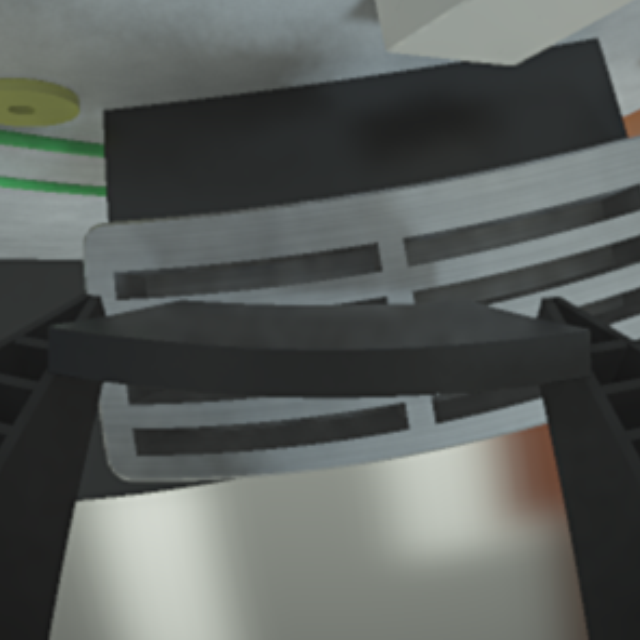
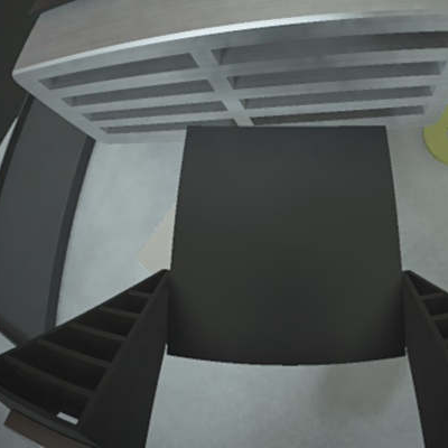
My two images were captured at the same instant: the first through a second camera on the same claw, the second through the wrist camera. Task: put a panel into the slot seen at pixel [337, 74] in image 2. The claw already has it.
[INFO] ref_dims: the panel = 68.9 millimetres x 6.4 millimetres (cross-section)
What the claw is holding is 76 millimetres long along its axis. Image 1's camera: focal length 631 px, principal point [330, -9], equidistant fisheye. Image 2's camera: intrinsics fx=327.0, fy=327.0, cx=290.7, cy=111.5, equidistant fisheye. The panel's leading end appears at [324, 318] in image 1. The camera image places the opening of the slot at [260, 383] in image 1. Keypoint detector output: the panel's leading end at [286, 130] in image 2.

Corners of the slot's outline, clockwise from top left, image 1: [124, 376], [396, 349], [401, 378], [128, 405]
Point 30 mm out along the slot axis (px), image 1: [244, 403]
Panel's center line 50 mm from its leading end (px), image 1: [320, 345]
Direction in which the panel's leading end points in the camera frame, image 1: [0.00, 0.41, 0.91]
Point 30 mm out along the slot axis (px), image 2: [344, 166]
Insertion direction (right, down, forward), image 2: [0.00, -0.89, 0.46]
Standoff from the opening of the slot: 11 mm
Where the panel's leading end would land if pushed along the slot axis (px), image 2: [286, 102]
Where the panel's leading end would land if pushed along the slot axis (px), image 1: [324, 316]
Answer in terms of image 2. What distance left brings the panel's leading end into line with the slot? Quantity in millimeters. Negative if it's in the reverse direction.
-17
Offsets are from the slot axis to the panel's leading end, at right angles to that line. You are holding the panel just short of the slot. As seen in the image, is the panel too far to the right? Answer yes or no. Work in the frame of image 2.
No
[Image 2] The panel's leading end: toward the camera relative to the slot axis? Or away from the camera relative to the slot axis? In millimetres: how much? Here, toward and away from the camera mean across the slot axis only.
Away, 17 mm
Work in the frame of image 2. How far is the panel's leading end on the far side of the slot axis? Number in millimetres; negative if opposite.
17
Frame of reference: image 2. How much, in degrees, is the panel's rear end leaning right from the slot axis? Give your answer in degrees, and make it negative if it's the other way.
0
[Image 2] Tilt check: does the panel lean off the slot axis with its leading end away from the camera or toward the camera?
Away
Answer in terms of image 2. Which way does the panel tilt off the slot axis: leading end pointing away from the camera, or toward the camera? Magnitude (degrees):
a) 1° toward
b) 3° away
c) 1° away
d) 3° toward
b
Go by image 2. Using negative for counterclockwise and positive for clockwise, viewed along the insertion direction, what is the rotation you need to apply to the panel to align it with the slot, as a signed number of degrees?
-9°
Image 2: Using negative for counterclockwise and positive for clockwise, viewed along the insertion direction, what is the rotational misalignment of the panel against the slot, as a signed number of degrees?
+9°
